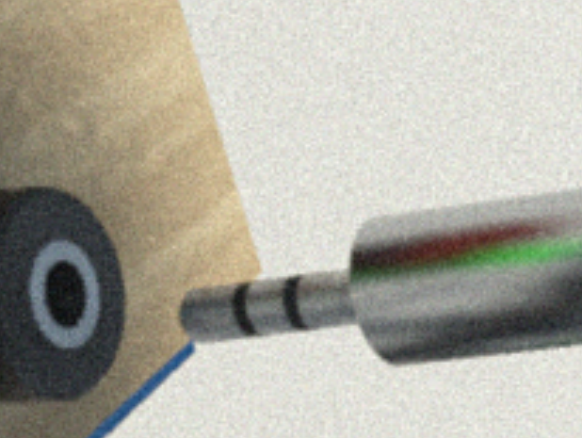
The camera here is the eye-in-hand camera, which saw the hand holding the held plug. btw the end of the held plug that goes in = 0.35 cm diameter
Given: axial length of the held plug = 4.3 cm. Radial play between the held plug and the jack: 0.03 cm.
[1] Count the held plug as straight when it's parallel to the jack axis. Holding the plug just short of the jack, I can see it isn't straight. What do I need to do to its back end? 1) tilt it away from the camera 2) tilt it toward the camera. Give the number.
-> 1
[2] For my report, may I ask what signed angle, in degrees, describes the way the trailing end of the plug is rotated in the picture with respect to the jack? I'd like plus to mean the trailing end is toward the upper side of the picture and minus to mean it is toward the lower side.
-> +5°
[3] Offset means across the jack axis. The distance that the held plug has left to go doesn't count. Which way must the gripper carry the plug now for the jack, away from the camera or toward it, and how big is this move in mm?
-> Toward the camera, 7 mm.
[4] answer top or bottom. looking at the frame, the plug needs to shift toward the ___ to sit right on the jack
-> top
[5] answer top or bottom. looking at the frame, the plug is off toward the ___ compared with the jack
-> bottom
